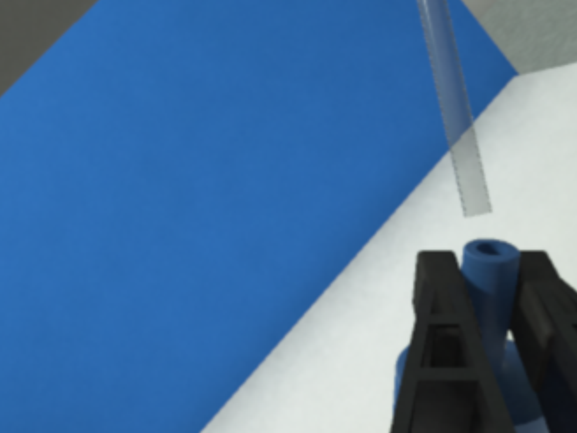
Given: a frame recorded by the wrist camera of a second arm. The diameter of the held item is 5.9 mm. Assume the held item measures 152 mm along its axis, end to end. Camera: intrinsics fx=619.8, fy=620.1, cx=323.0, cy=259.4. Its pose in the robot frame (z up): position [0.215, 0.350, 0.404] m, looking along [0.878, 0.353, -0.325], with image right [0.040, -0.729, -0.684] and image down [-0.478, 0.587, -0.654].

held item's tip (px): (478,215)
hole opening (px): (491,248)
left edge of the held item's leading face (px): (464,218)
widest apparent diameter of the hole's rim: 32 px
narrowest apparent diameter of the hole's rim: 12 px
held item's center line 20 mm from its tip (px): (458,122)
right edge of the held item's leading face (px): (492,211)
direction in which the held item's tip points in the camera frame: [0.21, 0.98, -0.01]
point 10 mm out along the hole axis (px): (497,207)
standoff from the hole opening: 10.9 mm
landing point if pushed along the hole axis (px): (473,261)
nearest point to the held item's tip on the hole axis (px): (497,203)
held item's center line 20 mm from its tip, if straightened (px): (489,119)
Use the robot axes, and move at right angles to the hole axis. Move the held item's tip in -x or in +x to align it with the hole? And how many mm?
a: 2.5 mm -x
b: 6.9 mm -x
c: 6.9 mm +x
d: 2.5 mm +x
c
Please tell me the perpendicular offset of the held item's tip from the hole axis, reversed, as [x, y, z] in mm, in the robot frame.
[6.9, -3.7, -3.9]
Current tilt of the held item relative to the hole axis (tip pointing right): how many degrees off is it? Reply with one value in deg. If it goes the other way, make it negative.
18.7
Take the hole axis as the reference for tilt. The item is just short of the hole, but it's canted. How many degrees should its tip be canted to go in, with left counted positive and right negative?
+18.7°
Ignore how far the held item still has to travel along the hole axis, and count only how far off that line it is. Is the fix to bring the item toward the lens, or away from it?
Away from the lens, 8.0 mm.
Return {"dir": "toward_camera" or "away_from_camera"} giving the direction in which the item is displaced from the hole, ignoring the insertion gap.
{"dir": "toward_camera"}
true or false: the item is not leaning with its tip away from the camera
true
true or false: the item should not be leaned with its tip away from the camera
false
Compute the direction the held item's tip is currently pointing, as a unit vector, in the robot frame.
[-0.47, 0.42, -0.78]
